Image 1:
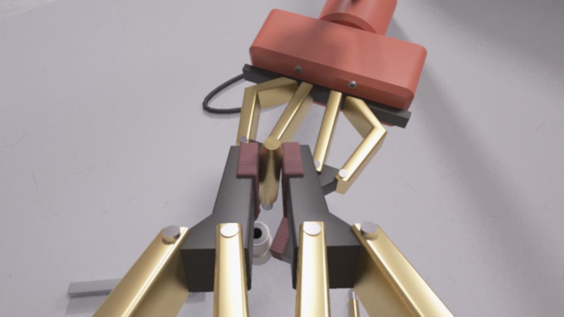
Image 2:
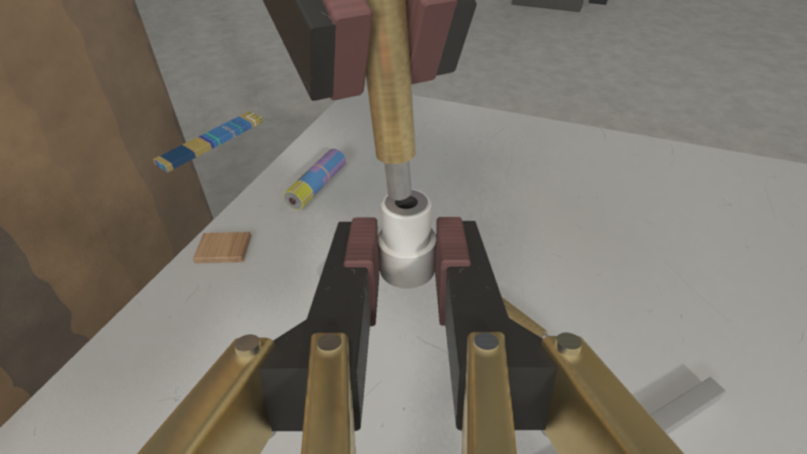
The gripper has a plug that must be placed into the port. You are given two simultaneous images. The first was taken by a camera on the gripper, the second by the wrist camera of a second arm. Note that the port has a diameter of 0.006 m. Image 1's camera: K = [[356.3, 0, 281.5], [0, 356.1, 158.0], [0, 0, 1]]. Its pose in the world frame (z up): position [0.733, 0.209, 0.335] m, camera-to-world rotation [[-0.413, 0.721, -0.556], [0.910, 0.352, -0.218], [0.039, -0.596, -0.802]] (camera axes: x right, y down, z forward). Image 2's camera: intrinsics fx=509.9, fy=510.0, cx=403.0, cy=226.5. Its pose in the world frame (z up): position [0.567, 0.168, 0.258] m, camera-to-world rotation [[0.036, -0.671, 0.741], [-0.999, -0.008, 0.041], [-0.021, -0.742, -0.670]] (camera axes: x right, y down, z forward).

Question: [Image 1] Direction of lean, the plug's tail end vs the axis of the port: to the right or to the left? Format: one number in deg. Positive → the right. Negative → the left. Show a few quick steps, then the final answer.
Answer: Tip at (267, 205)
50 mm back along its center line: (271, 147)
If it were straight, that would be at (265, 142)
The difference has a component of 5.7 px to the right
At about 2.79 px/mm, that's 5.7 / 2.79 = 2.0 mm
Its tail end leans asin(2.0 / 50) = 2° that way, so its tip points to the left
So: 2
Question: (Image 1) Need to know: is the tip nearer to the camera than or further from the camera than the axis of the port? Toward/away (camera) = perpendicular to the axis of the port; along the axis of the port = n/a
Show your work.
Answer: Image 1: tip at (267, 205), port at (256, 233)
Image 2: tip at (400, 195), port at (406, 202)
Let g be the gap along the axis, d the offset away from image 1's camera, and s the offset to the right in image 1
s ≈ 6.2 mm
In image 1 it looks 12.1 mm out along the axis: 0.39 g + 0.92 d - 0.04 s = 12.1
In image 2 it looks 1.6 mm out along the axis: 0.8 g - 0.54 d - 0.28 s = 1.6
Solving: g = 10.3 mm, d = 9.1 mm
So: further
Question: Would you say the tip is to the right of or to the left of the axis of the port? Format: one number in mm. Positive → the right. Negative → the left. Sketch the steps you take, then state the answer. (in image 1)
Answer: Tip at (267, 205), port at (256, 233)
Gap along the axis ≈ 10.3 mm
Pushed straight in, it lands at (267, 215)
Its miss has a component of 12.7 px to the right
Scale that way ≈ 2.04 px/mm
Offset = 12.7 / 2.04 = 6.2 mm
So: 6.2
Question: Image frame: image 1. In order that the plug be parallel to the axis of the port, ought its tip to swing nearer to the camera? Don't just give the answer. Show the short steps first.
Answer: Tip at (267, 205)
50 mm back along its center line: (271, 147)
If it were straight, that would be at (265, 142)
The difference has a component of 5.5 px nearer to the camera
At about 2.23 px/mm, that's 5.5 / 2.23 = 2.5 mm
Its tail end leans asin(2.5 / 50) = 3° that way, so its tip points further from the camera
So: yes
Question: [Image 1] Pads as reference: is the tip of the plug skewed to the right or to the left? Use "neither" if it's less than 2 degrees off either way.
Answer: left
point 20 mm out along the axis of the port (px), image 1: (254, 215)
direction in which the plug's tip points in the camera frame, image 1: [-0.07, 0.53, 0.85]
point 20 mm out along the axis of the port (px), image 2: (405, 133)
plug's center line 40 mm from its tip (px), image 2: (382, 12)
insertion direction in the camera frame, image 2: [0.02, 0.77, 0.64]
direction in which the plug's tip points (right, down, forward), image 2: [0.08, 0.78, 0.62]
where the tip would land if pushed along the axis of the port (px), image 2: (400, 229)
